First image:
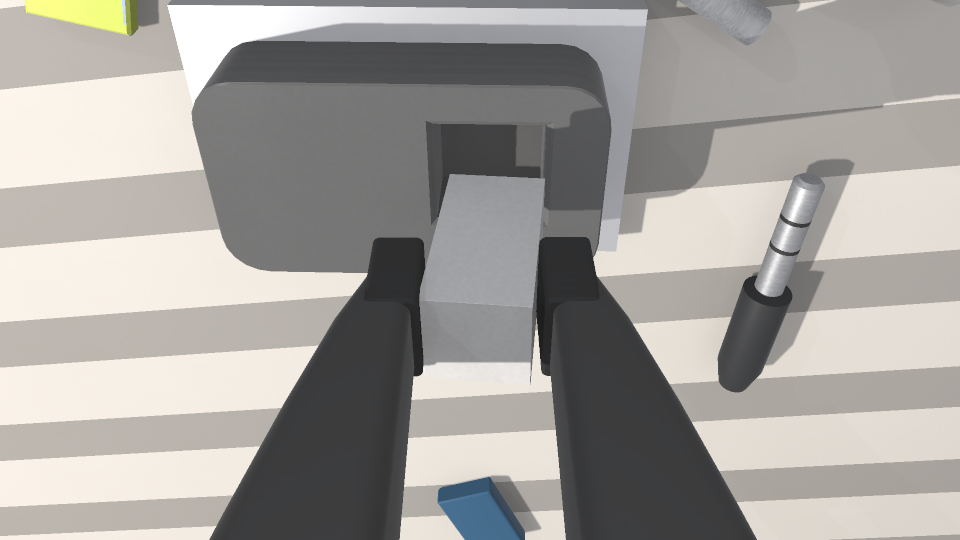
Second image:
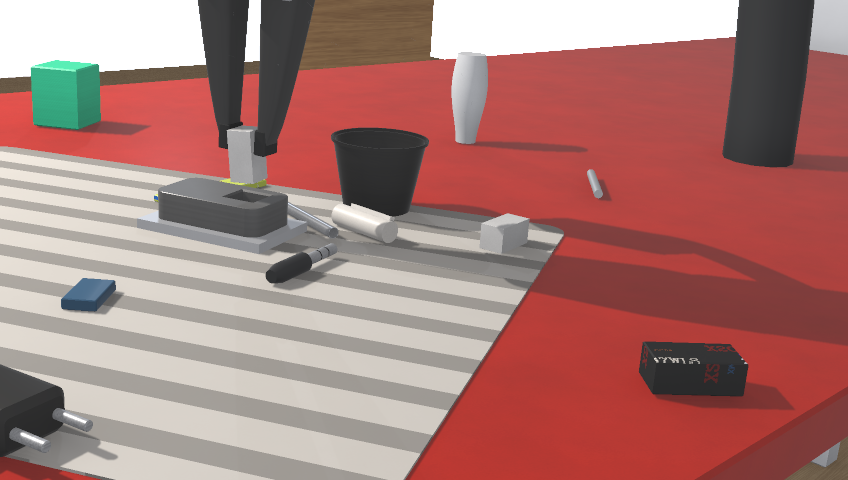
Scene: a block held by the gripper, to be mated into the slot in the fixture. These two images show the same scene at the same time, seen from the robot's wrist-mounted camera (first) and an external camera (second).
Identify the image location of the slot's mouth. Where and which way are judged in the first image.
(489, 176)
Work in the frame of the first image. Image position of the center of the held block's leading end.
(497, 214)
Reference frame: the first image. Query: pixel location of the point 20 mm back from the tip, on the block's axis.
(484, 293)
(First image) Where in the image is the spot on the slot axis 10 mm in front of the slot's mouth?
(488, 208)
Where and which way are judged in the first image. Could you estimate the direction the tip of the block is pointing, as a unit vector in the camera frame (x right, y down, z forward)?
[0.11, -0.64, 0.76]
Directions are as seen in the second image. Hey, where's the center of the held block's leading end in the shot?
(249, 180)
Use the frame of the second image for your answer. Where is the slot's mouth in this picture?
(247, 195)
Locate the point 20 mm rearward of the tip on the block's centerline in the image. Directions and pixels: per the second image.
(246, 146)
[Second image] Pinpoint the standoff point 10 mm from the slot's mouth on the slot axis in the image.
(247, 179)
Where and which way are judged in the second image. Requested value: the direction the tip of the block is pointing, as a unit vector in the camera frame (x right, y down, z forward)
[0.02, 0.96, 0.29]
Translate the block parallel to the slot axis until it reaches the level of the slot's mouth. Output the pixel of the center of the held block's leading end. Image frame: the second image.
(248, 196)
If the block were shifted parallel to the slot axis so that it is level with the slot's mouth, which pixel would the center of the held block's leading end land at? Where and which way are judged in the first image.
(498, 182)
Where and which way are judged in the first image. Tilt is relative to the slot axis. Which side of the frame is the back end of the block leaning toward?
Left
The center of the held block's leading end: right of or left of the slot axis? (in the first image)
right
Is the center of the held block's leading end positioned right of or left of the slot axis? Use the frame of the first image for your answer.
right
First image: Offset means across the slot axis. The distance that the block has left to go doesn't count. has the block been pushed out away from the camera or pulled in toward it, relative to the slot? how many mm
pushed out away from the camera, 1.1 mm
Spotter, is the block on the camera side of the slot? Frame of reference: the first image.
No
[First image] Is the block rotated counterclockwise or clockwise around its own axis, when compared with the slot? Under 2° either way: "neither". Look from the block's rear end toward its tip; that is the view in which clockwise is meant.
neither
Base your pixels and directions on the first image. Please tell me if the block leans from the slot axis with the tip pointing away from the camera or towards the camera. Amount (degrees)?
1.5° towards
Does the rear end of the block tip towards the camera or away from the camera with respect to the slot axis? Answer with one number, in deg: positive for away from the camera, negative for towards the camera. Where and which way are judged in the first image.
1.5
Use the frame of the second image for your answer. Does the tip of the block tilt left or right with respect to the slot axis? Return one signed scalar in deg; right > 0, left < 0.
4.6
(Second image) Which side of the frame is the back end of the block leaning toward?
Left
